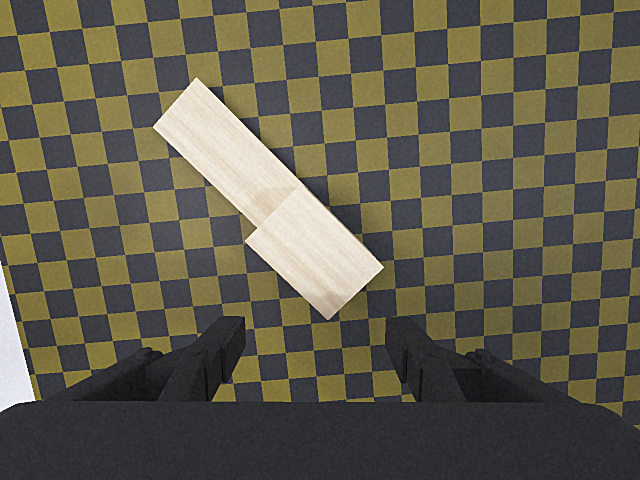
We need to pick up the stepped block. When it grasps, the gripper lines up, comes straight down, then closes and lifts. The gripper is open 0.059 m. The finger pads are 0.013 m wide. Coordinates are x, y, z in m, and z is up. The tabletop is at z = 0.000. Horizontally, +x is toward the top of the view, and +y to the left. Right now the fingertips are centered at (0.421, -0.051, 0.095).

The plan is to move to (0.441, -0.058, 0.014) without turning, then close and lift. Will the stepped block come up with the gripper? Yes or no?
No

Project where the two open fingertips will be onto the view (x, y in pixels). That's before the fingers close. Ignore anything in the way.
(284, 249) and (370, 249)

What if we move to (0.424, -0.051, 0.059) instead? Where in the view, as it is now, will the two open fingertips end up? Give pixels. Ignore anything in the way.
(261, 296) and (370, 296)

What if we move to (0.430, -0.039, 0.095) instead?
(215, 309) and (356, 310)
